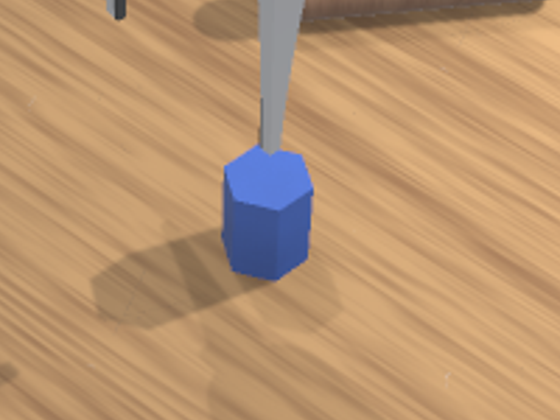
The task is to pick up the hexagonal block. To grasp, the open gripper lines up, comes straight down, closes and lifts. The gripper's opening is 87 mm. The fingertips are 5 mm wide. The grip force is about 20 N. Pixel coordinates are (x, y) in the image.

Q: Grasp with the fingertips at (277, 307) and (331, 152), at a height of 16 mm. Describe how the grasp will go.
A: It slips out as the fingers close.
